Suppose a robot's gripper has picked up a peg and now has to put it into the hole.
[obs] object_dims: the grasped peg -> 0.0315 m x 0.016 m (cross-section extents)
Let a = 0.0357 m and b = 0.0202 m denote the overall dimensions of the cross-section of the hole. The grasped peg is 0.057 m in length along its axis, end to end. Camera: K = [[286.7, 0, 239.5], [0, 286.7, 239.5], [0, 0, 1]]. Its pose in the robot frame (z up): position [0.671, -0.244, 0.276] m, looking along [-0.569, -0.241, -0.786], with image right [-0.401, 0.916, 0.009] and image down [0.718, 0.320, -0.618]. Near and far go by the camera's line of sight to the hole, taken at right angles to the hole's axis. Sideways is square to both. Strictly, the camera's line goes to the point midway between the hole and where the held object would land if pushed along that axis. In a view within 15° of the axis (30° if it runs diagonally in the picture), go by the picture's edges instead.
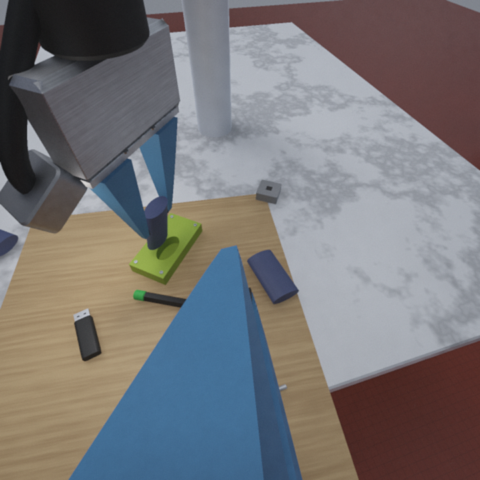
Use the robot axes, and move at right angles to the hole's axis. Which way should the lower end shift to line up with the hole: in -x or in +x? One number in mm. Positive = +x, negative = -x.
0.2
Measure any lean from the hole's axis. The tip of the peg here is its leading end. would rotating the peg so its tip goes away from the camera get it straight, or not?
no
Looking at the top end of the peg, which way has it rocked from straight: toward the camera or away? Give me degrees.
Toward the camera, 9.2°
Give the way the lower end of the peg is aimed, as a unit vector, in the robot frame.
[0.00, -0.22, -0.98]
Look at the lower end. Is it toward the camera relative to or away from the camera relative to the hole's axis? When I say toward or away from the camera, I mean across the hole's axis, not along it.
away
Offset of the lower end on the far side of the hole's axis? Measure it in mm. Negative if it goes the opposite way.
8.4
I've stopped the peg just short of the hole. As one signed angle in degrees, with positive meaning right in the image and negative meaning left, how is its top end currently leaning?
8.5°
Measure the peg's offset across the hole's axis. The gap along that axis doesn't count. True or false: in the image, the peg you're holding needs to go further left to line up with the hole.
False
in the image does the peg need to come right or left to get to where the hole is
right
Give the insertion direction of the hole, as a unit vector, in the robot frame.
[0.00, 0.00, -1.00]
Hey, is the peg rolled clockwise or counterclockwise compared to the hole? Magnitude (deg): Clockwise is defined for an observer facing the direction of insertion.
0.0°
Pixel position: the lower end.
[157, 239]
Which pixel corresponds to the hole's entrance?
[167, 247]
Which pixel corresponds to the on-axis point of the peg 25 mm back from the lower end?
[157, 226]
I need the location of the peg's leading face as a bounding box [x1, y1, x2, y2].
[147, 229, 167, 250]
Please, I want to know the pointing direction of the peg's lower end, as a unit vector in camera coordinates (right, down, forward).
[-0.21, 0.53, 0.82]
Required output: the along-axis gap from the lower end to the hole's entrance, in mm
9.5 mm
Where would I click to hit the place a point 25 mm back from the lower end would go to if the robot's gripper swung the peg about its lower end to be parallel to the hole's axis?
[152, 224]
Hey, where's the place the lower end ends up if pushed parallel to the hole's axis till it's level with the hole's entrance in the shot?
[159, 244]
